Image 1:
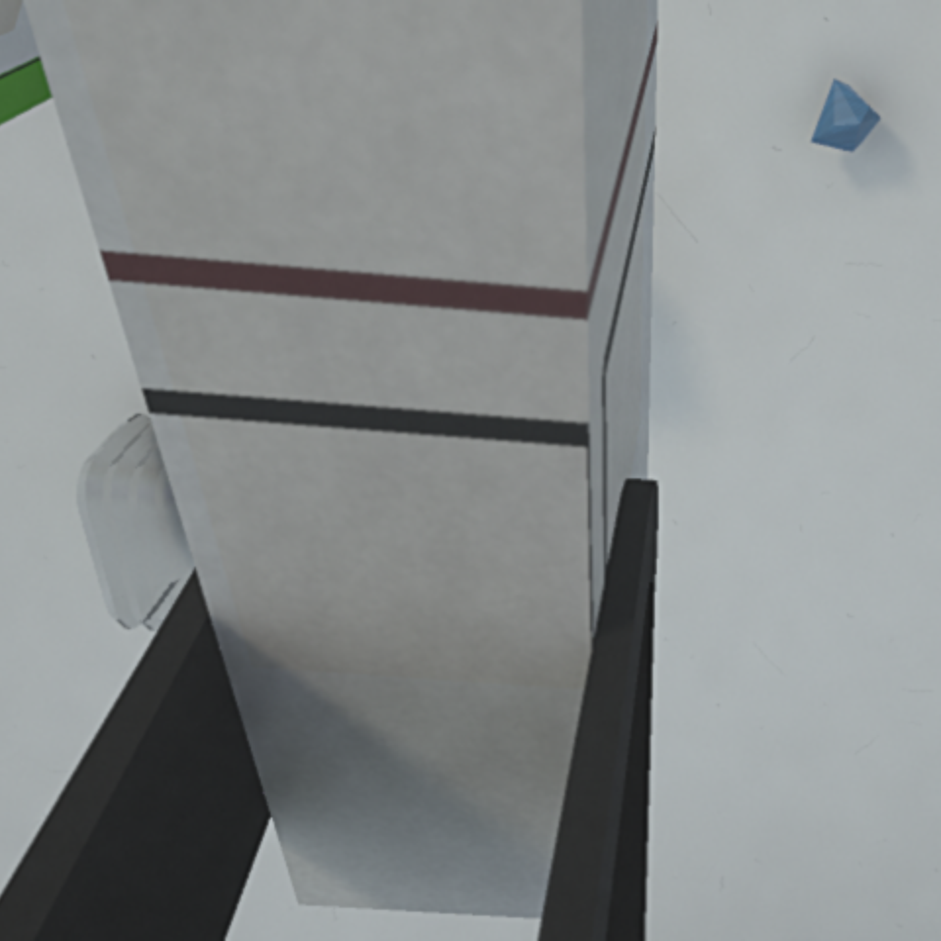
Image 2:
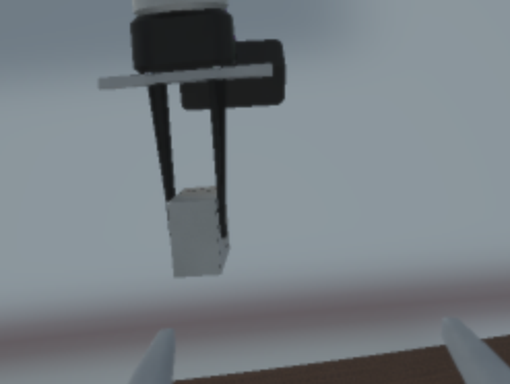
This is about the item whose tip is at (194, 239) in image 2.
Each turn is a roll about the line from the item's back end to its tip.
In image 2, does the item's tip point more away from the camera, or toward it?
Toward
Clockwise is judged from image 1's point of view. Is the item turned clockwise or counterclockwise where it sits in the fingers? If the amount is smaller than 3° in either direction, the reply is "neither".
neither
